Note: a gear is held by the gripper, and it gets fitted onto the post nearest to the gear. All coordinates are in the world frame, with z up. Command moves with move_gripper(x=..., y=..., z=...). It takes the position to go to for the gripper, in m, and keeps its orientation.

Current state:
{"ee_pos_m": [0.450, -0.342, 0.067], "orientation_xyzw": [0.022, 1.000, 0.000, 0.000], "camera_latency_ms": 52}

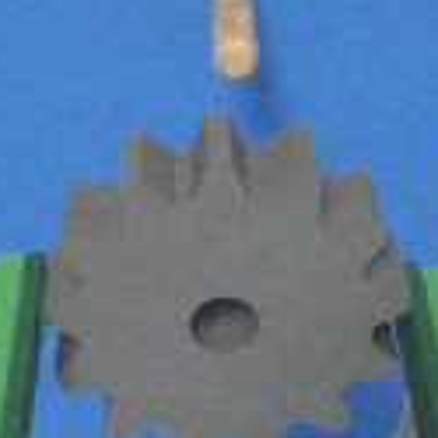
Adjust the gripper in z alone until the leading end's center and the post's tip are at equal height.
move_gripper(x=0.450, y=-0.342, z=0.023)
